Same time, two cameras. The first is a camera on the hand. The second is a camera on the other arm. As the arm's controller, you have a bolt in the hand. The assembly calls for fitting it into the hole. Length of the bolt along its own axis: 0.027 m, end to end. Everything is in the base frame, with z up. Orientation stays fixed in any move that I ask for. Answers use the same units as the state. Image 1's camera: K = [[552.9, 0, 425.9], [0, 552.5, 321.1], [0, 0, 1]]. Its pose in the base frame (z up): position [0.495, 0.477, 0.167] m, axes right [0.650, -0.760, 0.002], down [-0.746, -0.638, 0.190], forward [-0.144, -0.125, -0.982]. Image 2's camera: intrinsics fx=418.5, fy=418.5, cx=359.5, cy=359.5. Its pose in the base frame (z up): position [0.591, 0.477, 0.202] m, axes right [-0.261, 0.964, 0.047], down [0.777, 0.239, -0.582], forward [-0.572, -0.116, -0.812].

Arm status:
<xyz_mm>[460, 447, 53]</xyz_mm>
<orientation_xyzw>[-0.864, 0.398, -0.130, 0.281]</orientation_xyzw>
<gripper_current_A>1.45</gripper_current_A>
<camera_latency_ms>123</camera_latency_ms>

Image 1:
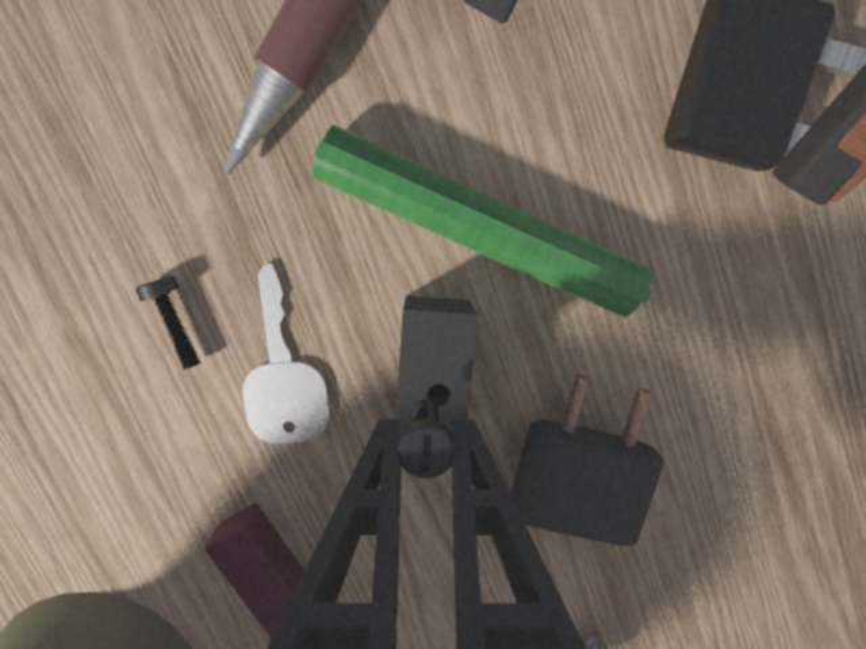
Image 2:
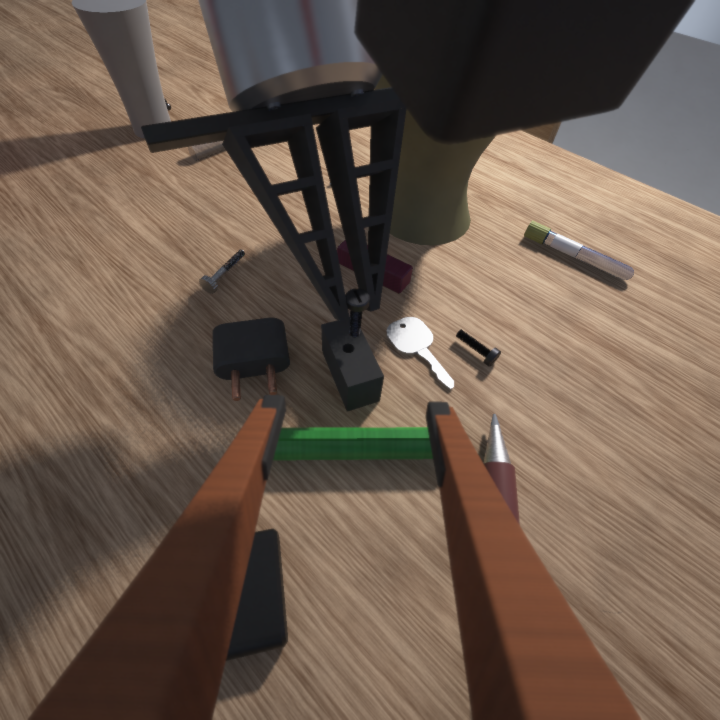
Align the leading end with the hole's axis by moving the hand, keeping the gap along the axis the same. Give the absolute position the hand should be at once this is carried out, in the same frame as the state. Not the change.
[462, 445, 53]

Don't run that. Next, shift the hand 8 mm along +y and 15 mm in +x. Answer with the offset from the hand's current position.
[15, 8, 0]
